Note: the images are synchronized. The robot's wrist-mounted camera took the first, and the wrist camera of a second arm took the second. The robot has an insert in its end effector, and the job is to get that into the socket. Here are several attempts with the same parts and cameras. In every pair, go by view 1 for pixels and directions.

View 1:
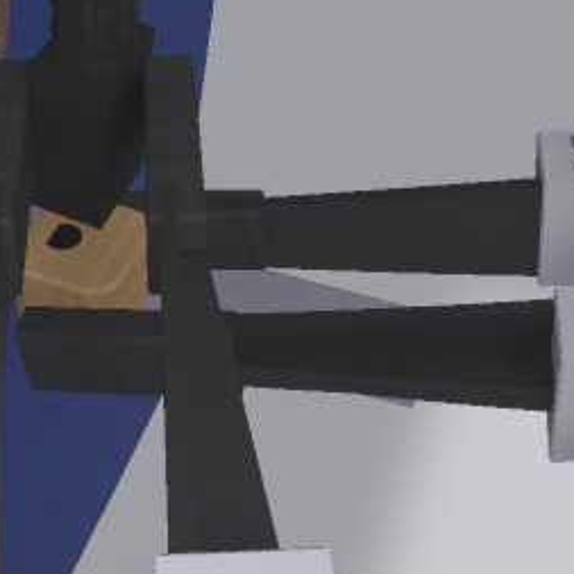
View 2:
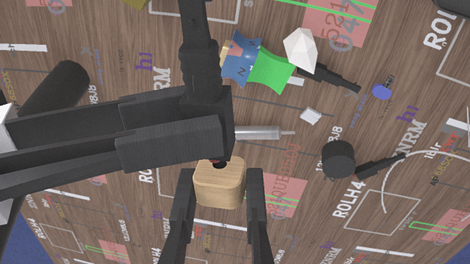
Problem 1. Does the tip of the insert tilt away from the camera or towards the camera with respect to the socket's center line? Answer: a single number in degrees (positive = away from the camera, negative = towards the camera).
3

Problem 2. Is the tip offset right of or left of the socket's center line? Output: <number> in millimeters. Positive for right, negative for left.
5

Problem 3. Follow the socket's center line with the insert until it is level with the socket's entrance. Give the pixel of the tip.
(88, 245)

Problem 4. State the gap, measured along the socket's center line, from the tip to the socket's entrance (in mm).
9 mm

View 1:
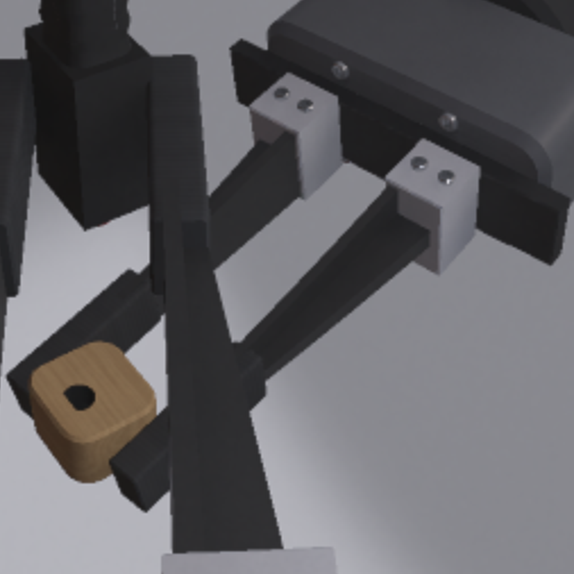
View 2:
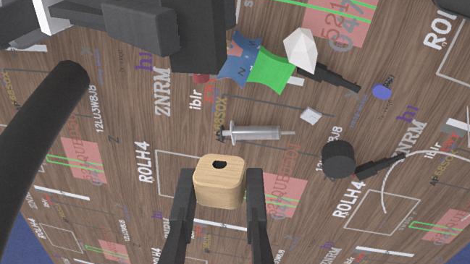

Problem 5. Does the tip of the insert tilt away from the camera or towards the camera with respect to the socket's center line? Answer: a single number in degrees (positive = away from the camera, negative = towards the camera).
0

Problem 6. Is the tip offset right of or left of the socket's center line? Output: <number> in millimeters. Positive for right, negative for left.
6

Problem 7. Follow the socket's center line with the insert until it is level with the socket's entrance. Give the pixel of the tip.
(108, 390)

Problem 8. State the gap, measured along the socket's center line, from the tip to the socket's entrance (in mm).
51 mm

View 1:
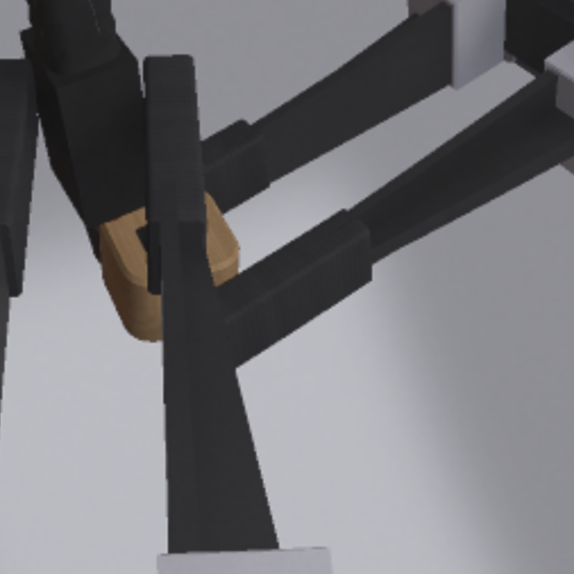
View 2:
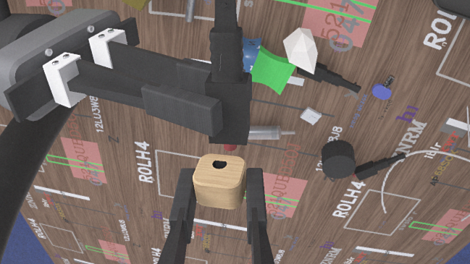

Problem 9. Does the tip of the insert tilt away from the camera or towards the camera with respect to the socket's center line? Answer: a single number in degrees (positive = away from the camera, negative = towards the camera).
2

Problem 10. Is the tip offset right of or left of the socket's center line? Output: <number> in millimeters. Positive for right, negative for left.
-8

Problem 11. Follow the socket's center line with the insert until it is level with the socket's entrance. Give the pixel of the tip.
(109, 231)

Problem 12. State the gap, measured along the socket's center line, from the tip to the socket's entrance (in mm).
5 mm

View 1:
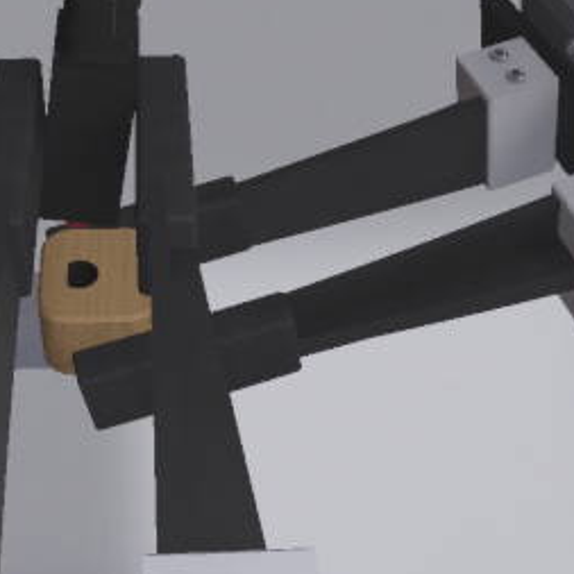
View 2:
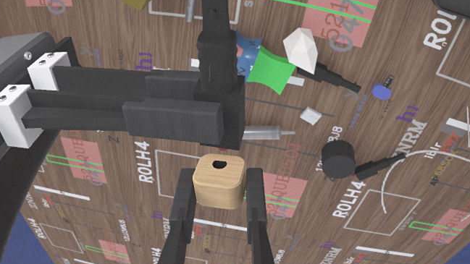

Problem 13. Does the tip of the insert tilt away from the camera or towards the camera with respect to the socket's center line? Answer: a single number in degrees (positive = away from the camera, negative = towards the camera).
-3

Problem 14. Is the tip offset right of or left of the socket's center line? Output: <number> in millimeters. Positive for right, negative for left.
0

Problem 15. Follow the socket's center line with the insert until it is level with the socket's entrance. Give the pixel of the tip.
(79, 263)

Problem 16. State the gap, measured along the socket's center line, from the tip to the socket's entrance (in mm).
12 mm

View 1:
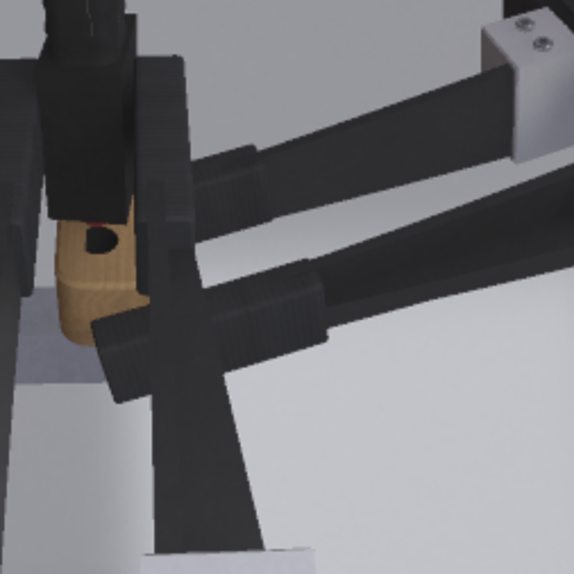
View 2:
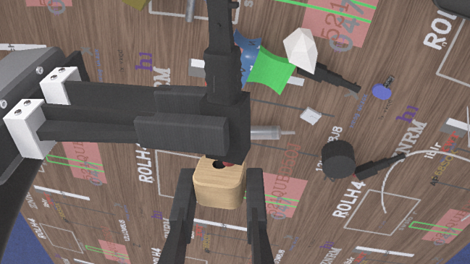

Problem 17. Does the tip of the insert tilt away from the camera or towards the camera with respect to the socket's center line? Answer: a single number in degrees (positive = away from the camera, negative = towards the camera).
0

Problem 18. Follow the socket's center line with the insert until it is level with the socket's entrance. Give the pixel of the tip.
(97, 221)

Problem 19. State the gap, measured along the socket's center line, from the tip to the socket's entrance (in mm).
2 mm
